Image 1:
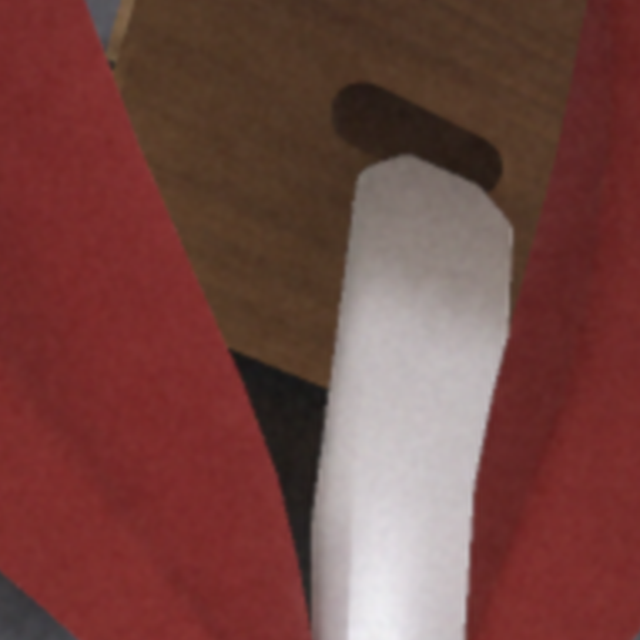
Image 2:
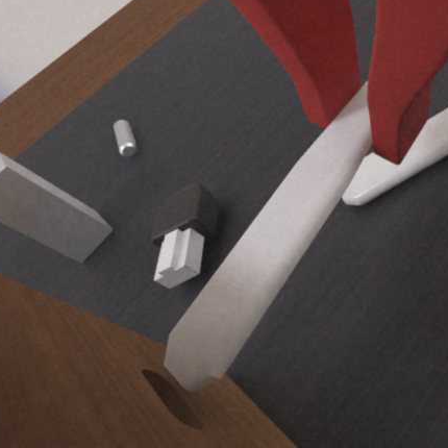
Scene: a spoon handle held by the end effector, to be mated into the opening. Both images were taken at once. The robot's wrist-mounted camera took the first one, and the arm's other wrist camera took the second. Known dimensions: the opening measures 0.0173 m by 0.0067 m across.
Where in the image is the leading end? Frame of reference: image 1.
(438, 183)

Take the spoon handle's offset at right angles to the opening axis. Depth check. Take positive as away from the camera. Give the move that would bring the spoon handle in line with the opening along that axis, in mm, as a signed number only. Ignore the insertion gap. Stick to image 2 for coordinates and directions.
-3.2

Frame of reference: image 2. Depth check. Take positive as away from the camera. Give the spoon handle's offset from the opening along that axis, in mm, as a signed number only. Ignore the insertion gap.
+3.2

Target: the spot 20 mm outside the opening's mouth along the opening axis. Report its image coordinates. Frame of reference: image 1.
(399, 290)

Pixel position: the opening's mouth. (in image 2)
(171, 397)

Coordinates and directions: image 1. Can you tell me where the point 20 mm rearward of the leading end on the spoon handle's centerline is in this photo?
(424, 331)

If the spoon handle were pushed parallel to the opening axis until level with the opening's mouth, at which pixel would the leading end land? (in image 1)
(439, 168)

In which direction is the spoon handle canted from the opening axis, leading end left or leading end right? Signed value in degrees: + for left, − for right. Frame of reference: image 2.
-1

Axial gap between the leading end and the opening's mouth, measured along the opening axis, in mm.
2.2 mm

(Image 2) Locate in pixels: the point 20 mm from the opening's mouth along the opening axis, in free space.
(248, 289)

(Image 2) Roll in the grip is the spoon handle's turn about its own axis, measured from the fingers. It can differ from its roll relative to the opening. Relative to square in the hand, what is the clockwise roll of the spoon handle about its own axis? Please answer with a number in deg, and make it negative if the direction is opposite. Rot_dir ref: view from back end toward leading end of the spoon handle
26

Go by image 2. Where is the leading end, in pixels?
(178, 377)

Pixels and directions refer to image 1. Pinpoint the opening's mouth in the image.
(417, 142)

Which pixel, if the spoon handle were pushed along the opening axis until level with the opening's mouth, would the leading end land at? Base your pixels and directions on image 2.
(170, 389)

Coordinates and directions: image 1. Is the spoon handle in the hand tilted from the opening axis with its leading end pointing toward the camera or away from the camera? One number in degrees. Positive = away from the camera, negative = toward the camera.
1
